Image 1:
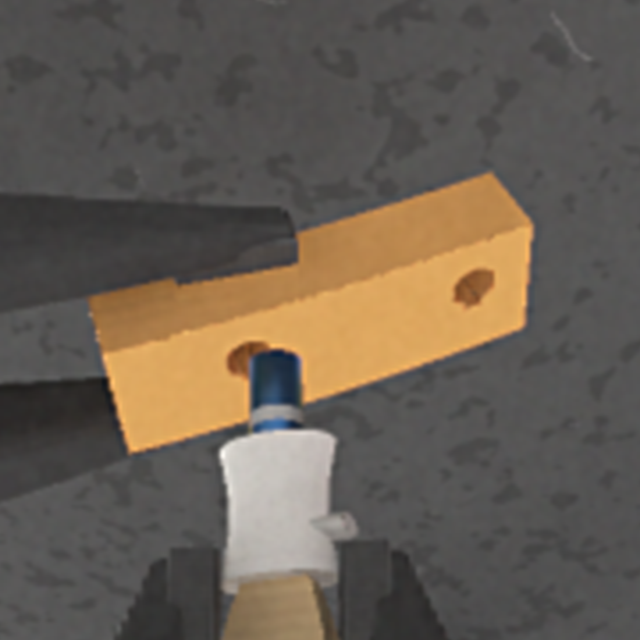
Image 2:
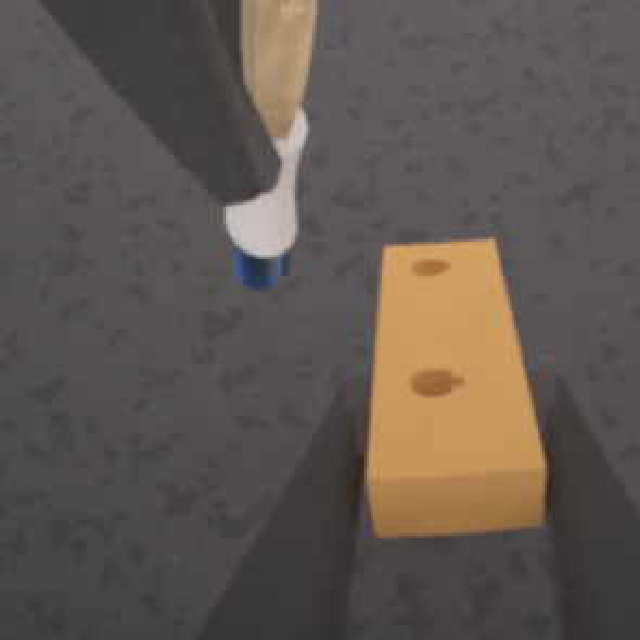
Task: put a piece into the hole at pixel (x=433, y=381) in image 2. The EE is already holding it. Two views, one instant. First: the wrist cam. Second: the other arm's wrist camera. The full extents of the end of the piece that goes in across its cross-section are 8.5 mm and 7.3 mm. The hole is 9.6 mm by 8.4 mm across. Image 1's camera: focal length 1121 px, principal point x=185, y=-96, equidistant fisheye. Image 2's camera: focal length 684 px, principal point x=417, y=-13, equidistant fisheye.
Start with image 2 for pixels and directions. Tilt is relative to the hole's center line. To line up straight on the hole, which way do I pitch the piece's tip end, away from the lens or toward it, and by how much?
Toward the lens, 20°

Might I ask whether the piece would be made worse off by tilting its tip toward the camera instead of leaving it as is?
No

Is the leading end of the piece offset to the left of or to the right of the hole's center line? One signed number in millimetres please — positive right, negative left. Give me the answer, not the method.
-27.4

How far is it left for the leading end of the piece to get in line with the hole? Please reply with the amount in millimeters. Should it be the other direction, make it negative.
-27.4

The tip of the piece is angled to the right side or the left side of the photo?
It is angled to the left side.

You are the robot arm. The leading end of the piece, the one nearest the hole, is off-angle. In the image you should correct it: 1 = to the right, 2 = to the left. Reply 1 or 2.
1

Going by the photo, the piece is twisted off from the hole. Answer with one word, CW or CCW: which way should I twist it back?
CW
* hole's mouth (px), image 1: x=249, y=359
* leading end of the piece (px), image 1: x=275, y=360
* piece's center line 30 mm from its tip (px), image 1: x=279, y=564
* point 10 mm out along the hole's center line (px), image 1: x=267, y=400
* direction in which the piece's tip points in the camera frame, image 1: [0.02, -0.63, 0.78]
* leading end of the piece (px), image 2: x=258, y=274
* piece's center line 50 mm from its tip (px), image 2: x=275, y=7
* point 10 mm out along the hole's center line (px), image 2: x=430, y=339
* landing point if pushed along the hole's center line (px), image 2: x=281, y=389
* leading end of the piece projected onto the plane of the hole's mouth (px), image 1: x=223, y=246
